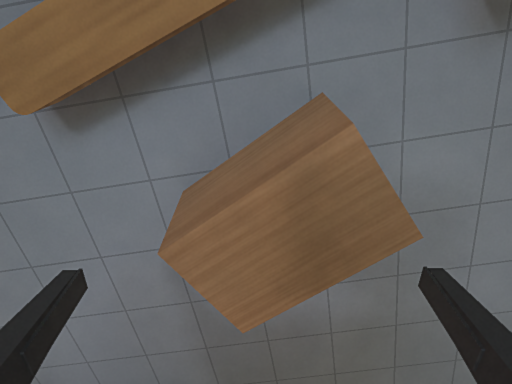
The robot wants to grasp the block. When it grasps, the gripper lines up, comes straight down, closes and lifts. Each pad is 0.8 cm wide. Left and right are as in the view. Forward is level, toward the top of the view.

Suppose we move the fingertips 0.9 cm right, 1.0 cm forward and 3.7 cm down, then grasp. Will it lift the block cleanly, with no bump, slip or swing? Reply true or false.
true

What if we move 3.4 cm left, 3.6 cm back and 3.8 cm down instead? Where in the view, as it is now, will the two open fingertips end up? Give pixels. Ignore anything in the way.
(68, 282) and (298, 281)

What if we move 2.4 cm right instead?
(159, 277) and (493, 275)

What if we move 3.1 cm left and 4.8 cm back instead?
(34, 373) and (316, 371)

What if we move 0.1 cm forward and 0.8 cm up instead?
(72, 293) and (432, 291)

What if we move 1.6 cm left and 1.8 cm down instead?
(63, 245) and (355, 243)

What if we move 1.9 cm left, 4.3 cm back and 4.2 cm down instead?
(103, 289) and (325, 287)

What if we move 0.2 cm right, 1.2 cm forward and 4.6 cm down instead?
(129, 184) and (383, 183)
